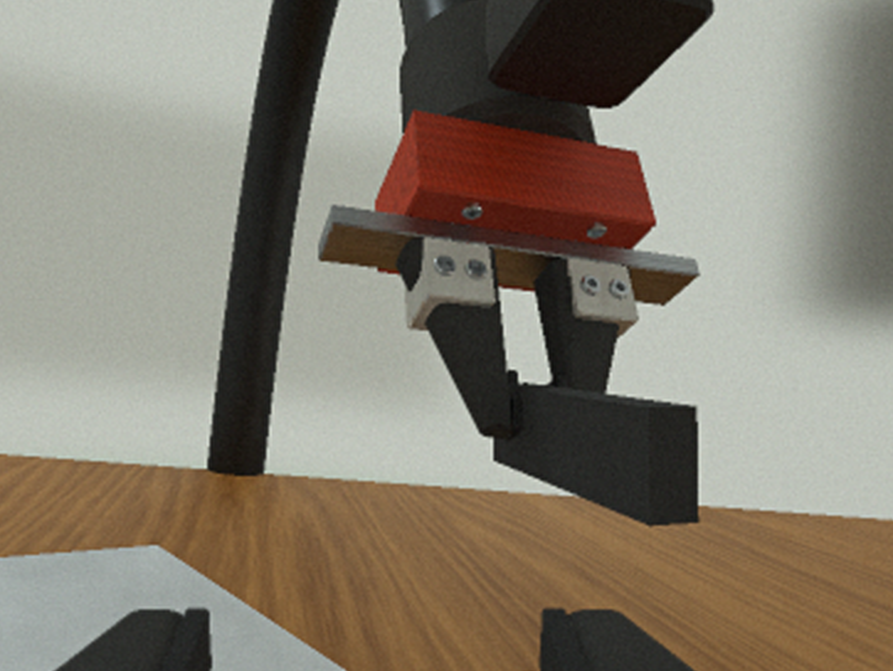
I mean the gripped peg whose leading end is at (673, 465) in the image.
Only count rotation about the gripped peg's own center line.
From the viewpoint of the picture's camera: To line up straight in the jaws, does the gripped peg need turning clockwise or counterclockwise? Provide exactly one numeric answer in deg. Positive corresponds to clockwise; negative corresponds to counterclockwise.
6
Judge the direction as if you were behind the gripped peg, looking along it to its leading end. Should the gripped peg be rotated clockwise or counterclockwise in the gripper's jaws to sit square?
counterclockwise
